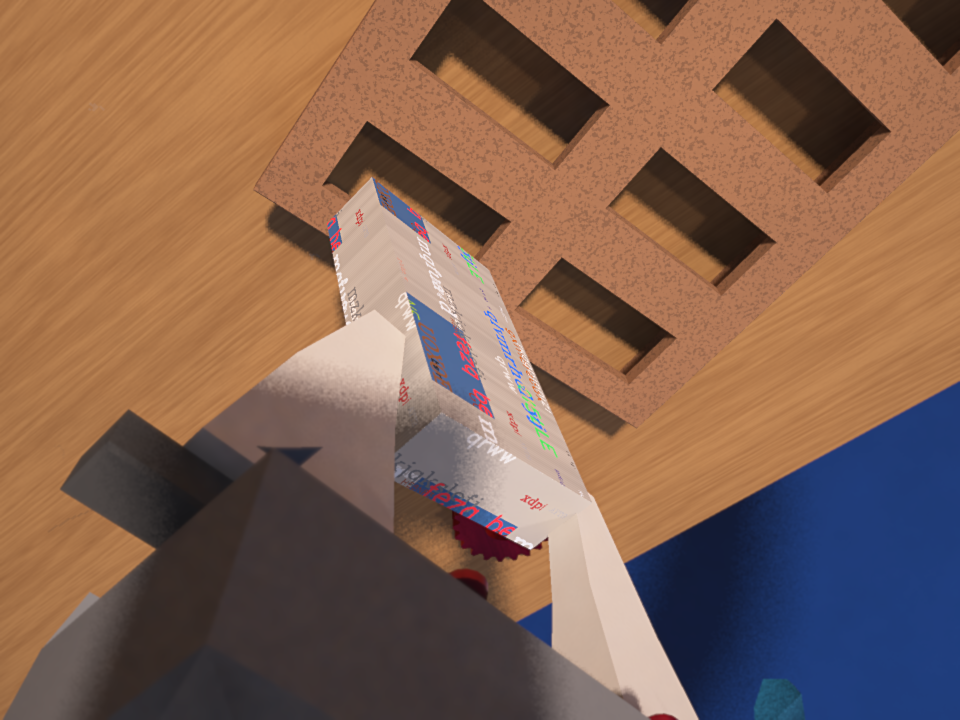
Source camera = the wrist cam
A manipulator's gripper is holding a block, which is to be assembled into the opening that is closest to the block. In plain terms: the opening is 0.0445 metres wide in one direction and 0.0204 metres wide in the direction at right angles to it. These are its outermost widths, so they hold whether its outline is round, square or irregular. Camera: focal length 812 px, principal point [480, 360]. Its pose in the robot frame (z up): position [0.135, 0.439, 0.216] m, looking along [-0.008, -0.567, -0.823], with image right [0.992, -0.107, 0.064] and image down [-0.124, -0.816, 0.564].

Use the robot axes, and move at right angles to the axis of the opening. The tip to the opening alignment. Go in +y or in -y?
+y

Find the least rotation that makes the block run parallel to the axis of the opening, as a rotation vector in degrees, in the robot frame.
[-7, -9, 0]

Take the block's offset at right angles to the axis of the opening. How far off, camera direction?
2.4 mm too far from the camera.

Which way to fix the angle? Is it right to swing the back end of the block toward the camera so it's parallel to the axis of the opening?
Yes

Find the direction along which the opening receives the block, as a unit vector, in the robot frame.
[0.00, 0.00, -1.00]

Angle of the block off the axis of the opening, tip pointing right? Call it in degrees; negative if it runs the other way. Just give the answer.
-10

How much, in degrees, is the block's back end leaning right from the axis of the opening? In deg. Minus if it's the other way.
10

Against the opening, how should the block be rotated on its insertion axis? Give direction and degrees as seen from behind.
Anticlockwise 9°

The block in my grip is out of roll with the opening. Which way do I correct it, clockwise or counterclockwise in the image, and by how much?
Counterclockwise, by 9°.

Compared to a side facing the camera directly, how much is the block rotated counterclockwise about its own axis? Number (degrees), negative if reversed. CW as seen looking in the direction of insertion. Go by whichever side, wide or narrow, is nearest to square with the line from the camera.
30

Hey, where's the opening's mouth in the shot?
[418, 204]

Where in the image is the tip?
[412, 247]

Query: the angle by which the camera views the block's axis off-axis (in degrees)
34°

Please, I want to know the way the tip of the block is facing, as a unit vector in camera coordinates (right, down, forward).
[-0.24, -0.63, 0.74]

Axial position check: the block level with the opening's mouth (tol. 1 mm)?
No

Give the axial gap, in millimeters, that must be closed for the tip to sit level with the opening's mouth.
19.8 mm

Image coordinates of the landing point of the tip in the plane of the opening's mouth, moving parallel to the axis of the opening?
[412, 213]
